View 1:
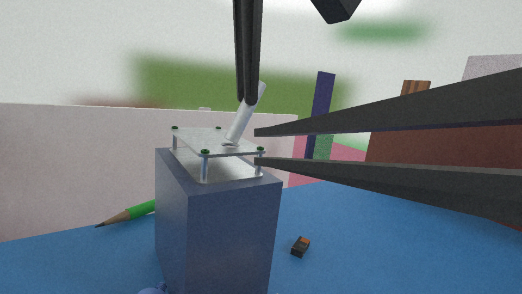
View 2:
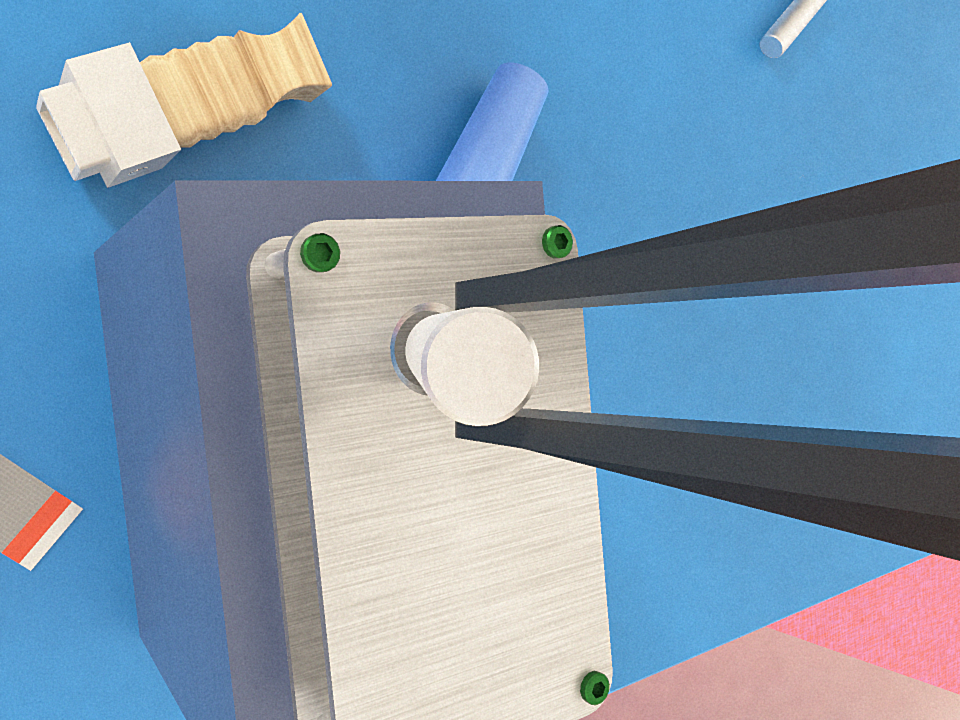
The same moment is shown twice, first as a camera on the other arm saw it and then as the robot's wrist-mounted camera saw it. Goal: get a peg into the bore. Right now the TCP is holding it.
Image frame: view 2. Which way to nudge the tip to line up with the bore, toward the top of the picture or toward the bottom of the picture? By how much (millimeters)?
up, 0.3 mm
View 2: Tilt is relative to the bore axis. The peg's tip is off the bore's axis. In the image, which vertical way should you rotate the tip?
Down
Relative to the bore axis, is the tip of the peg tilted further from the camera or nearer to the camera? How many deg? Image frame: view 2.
further, 24°
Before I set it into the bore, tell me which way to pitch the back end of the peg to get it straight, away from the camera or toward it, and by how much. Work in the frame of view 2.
Away from the camera by 24°
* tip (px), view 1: (230, 140)
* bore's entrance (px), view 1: (230, 144)
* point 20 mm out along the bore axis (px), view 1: (232, 122)
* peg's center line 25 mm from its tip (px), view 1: (243, 115)
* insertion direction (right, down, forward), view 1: [-0.11, 0.96, 0.24]
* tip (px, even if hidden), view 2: (442, 350)
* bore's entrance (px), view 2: (432, 349)
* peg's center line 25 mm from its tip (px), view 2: (454, 355)
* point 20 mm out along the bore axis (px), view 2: (491, 348)
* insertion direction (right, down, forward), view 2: [-0.52, -0.01, 0.86]
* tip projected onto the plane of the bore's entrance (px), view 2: (432, 350)
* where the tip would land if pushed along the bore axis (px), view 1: (230, 144)
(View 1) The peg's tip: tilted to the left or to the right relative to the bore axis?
left
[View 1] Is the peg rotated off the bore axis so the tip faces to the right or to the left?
left
